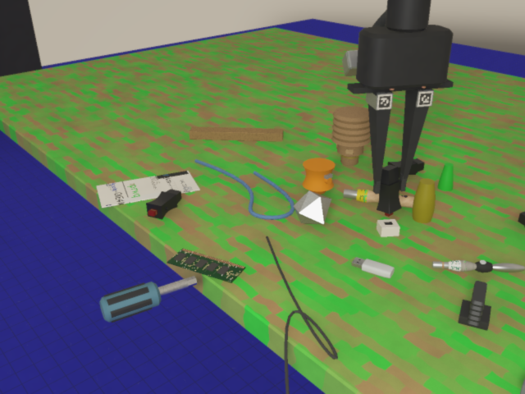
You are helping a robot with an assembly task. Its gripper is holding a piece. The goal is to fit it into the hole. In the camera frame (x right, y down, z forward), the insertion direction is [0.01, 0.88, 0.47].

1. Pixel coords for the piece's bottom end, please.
[389, 215]
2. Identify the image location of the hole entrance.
[388, 223]
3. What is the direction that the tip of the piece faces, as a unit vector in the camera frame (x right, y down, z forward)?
[0.09, 0.92, 0.38]
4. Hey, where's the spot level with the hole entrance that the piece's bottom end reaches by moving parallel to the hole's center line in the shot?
[387, 225]
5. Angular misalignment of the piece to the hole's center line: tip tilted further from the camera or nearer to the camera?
Nearer
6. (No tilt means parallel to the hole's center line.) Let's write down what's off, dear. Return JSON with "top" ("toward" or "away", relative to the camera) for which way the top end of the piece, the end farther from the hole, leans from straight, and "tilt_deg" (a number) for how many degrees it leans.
{"top": "away", "tilt_deg": 4}
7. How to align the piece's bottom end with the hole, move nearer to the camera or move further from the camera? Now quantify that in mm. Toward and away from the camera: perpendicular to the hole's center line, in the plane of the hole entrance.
Unclear from this view: somewhere between 0 mm and 11 mm further. A closer look or another angle would help.
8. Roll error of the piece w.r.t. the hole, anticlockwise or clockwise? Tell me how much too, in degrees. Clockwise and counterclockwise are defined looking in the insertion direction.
Unclear from this view: somewhere between 11° clockwise and 52° anticlockwise. A closer look or another angle would help.
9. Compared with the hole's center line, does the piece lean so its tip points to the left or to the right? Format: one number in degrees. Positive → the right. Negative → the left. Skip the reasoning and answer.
6
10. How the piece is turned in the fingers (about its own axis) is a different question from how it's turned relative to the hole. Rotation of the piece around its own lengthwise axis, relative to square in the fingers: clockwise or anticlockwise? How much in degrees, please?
Unclear from this view: somewhere between 17° anticlockwise and 80° anticlockwise. I'd look again from closer, or from another side.
